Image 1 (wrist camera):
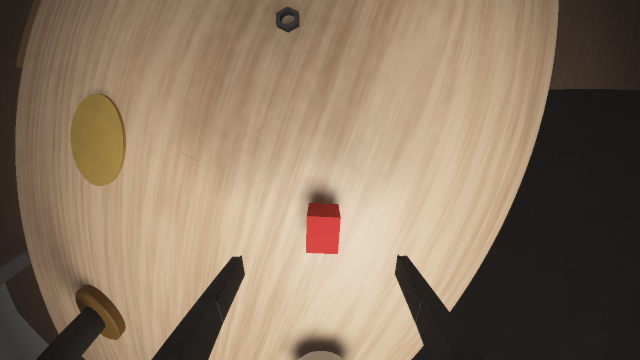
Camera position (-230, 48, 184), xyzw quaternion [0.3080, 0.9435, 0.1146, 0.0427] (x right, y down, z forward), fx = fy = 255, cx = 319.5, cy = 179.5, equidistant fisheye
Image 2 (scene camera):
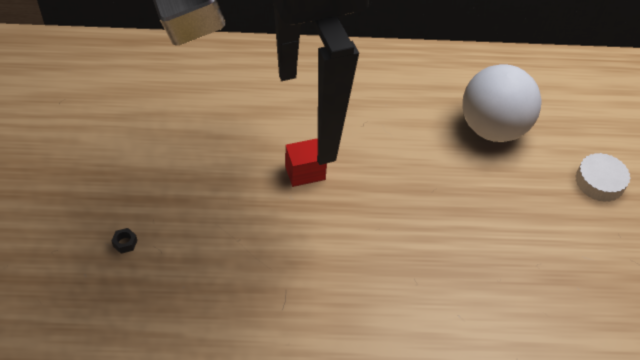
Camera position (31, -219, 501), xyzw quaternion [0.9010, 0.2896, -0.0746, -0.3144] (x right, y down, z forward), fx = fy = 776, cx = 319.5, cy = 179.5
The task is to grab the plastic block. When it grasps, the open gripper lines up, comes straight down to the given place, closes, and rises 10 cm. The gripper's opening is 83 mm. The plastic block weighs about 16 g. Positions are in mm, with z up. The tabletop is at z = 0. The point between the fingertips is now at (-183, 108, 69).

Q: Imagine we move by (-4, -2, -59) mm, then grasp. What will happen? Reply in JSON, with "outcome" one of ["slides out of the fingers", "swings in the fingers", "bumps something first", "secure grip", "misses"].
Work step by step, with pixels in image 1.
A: Open fingertips: (268, 218) and (379, 217)
Their height above the table: 10 mm
Way in: clear.
The fingers overlap it by 17 mm from their tips.
Width at the pads: 22 mm
Once gripped, the pads press on it head-on.
Weight: about 16 g
Center of mass: (322, 227), 6 mm horizontally from the middle of where it's gripped
The pads can hold that.
Answer: {"outcome": "secure grip"}

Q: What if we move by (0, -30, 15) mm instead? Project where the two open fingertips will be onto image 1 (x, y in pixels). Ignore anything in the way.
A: (194, 235) and (372, 238)

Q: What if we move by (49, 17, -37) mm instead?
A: (226, 282) and (335, 287)

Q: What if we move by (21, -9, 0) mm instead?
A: (208, 269) and (354, 273)

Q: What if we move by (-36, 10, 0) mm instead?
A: (306, 245) and (457, 238)
